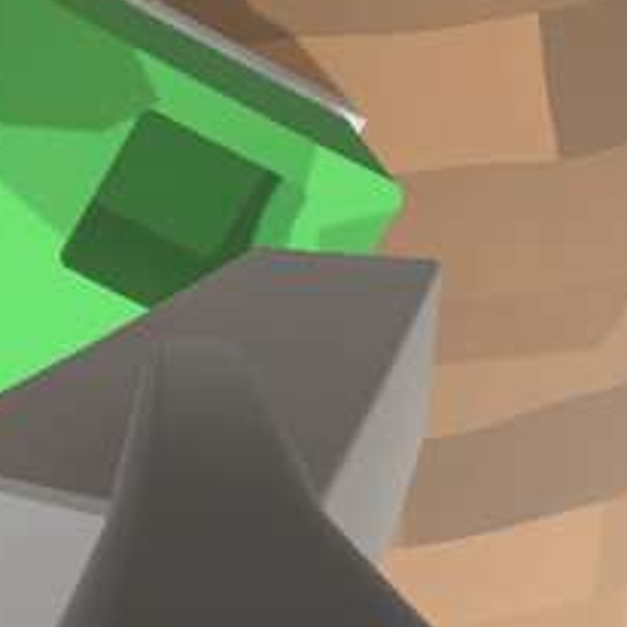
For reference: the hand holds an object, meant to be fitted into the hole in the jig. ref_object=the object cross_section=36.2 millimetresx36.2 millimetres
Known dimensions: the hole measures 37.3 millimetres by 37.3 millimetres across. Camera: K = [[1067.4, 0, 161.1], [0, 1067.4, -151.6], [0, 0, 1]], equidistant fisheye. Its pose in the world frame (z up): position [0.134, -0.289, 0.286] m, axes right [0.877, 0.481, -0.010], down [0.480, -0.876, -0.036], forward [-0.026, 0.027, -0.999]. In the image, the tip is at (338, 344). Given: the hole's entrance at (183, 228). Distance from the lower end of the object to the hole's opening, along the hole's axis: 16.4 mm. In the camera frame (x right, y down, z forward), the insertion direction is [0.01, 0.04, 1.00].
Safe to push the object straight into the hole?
Not yet. Tilt the object's back end 16° to the right and 14° further from the camera, pivoting on its tip. Turn it 27° clockwise, as seen from its back end. Shift the object 24 mm to the left and 24 mm nearer to the camera. Then push it straight in.
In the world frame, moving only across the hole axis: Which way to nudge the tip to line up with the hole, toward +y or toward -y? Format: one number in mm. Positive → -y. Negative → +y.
-2
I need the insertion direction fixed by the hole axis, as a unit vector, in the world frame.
[0.00, 0.00, -1.00]
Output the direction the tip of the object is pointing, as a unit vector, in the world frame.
[0.36, 0.01, -0.93]
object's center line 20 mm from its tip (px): (317, 372)
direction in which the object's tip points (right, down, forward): [0.33, 0.20, 0.92]
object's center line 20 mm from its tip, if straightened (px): (355, 390)
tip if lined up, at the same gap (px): (183, 256)
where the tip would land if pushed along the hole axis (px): (326, 311)
